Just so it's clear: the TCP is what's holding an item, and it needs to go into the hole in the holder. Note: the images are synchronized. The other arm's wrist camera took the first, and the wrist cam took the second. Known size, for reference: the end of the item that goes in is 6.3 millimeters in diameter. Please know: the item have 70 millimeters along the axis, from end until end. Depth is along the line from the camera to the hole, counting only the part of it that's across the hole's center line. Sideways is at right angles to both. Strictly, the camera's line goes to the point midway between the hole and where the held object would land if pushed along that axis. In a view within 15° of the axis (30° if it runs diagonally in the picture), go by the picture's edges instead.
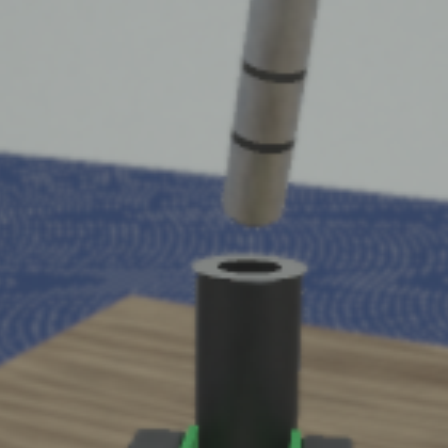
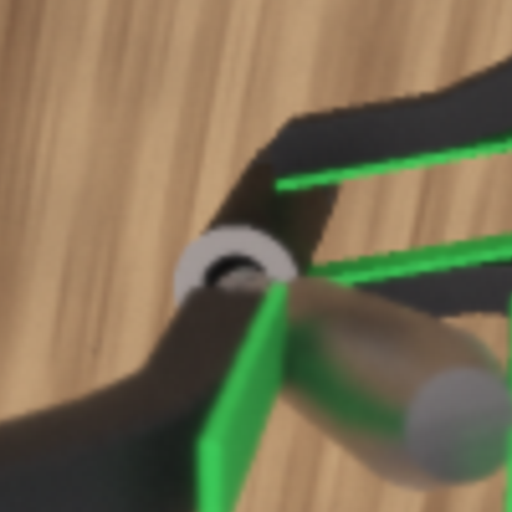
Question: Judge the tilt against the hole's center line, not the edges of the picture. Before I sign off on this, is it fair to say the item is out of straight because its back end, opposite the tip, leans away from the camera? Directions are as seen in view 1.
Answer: No
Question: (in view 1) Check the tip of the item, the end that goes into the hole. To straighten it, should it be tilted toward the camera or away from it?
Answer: Toward the camera
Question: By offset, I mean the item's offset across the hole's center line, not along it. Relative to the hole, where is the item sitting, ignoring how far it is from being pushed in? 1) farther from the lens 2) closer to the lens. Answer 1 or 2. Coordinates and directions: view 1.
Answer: 2
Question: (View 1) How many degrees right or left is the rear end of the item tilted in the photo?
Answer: 6° right.
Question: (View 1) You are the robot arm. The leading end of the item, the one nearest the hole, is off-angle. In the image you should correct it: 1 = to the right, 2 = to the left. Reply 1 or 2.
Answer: 1
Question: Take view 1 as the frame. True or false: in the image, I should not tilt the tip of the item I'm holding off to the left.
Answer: True
